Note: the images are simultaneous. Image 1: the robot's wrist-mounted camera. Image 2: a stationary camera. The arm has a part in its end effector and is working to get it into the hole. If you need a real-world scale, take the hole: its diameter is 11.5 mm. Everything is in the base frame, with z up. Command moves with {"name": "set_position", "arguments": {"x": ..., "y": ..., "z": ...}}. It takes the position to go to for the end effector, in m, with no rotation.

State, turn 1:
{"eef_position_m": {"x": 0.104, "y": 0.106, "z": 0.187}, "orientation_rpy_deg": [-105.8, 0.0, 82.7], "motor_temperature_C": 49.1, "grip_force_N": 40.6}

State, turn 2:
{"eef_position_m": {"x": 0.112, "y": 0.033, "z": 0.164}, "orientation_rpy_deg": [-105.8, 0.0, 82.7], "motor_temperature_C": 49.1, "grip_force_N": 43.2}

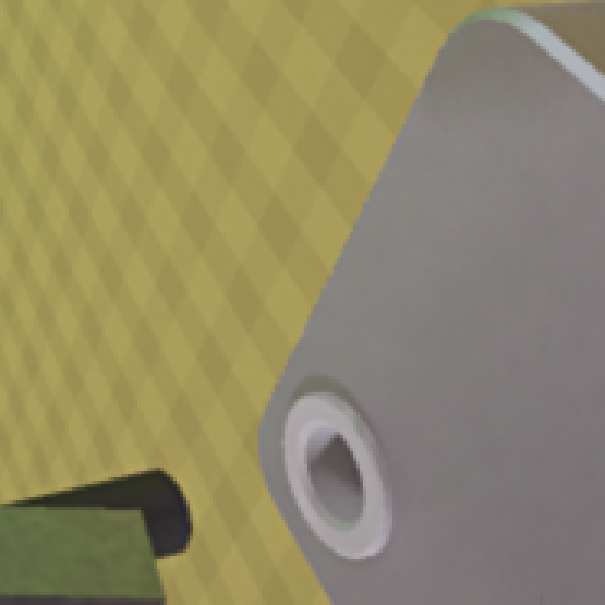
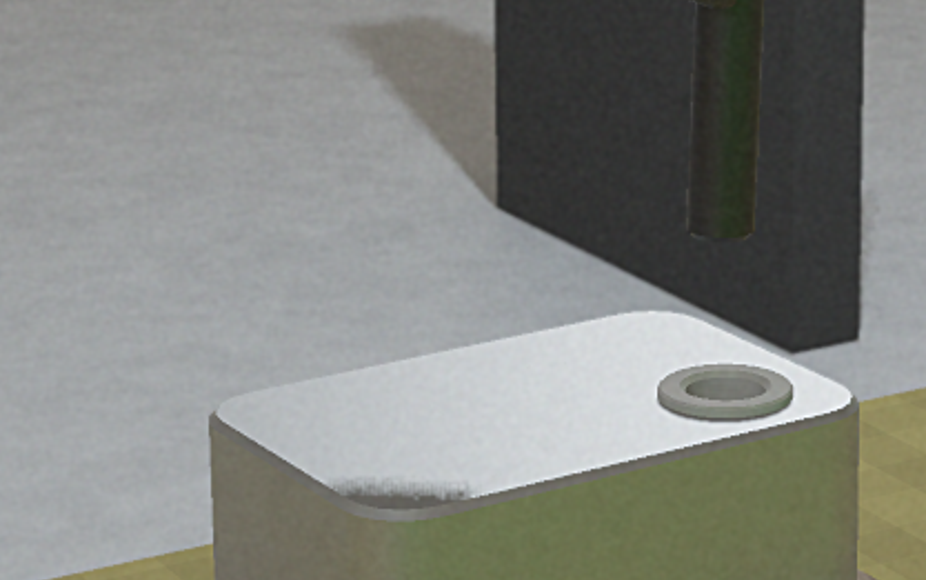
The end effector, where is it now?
{"x": 0.112, "y": 0.033, "z": 0.164}
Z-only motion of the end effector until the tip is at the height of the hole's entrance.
{"name": "set_position", "arguments": {"x": 0.112, "y": 0.033, "z": 0.142}}
